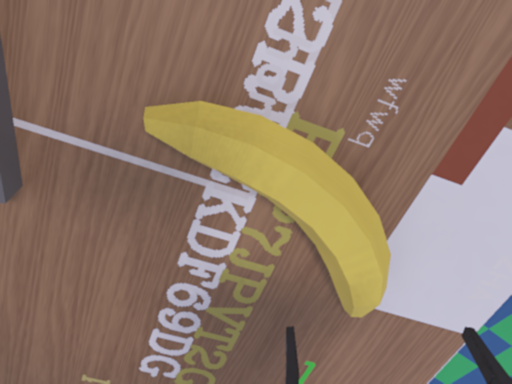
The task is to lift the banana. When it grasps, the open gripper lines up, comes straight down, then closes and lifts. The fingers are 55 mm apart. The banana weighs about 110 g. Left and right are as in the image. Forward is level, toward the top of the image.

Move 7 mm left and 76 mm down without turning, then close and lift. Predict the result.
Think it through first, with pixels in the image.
Open fingertips: (265, 205) and (379, 206)
Their height above the table: 20 mm
Way in: clear.
The fingers overlap it by 11 mm from their tips.
They meet a corner or a slope.
That's too steep for friction to hold.
Answer: It slips out of the fingers as they lift.
